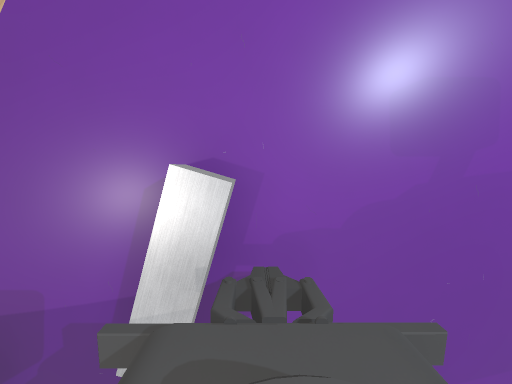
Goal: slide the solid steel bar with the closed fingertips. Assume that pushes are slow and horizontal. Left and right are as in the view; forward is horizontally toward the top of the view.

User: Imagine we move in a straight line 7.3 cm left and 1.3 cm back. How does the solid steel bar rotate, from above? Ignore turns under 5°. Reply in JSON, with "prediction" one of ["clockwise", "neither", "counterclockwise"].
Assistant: {"prediction": "clockwise"}
